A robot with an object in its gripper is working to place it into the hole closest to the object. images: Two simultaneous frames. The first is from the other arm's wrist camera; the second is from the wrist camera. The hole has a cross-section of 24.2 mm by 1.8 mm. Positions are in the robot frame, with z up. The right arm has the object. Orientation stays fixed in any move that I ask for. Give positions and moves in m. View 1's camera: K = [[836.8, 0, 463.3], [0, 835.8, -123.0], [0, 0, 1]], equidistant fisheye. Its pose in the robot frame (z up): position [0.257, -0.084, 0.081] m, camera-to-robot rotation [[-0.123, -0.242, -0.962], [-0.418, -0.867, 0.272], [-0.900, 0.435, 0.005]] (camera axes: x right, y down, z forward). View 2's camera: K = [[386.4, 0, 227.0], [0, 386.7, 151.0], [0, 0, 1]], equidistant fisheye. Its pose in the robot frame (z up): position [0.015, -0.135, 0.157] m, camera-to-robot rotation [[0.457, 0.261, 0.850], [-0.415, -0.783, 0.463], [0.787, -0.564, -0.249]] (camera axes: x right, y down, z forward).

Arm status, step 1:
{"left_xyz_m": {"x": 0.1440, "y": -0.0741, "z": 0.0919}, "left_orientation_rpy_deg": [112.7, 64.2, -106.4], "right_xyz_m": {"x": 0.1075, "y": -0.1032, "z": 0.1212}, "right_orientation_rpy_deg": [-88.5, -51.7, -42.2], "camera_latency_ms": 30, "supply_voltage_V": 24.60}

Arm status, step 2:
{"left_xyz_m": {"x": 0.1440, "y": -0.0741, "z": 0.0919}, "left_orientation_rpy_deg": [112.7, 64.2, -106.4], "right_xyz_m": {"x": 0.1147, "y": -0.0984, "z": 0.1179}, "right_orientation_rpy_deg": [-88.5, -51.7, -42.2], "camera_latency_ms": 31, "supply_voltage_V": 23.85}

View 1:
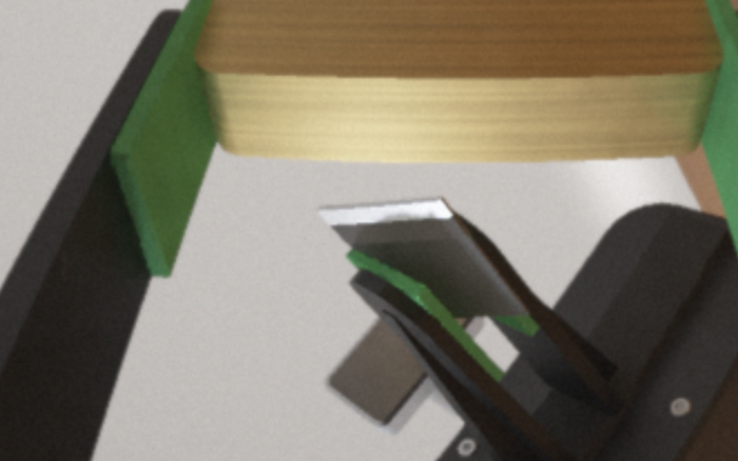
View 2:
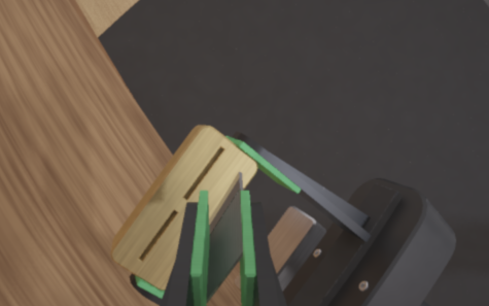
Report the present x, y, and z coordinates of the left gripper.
{"x": 0.1440, "y": -0.0741, "z": 0.0919}
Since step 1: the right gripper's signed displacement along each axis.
{"x": 0.0072, "y": 0.0048, "z": -0.0033}
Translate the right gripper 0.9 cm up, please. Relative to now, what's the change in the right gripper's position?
{"x": 0.0000, "y": 0.0000, "z": 0.0090}
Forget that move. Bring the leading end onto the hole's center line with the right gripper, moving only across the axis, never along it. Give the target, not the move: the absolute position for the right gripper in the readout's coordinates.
{"x": 0.1118, "y": -0.0940, "z": 0.1198}
